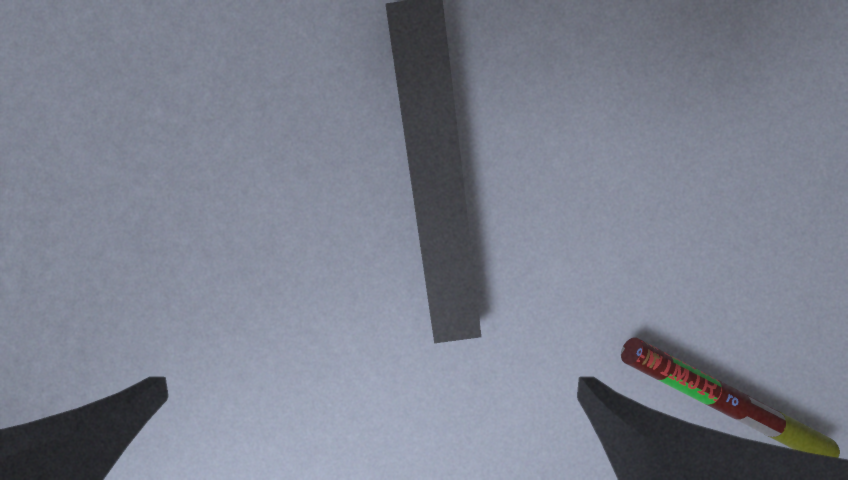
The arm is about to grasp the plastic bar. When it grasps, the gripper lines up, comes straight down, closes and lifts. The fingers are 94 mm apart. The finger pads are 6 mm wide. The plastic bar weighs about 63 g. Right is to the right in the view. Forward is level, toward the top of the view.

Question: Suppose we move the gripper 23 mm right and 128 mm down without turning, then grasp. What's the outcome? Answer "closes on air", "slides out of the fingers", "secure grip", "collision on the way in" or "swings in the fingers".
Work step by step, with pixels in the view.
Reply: Open fingertips: (354, 249) and (528, 250)
Their height above the table: 3 mm
Way in: clear.
The fingers overlap it by 13 mm from their tips.
Width at the pads: 26 mm
Once gripped, the pads press on it about 5° from head-on.
Weight: about 63 g
Center of mass: (437, 184), 36 mm horizontally from the middle of where it's gripped
The pads can hold that.
Answer: secure grip
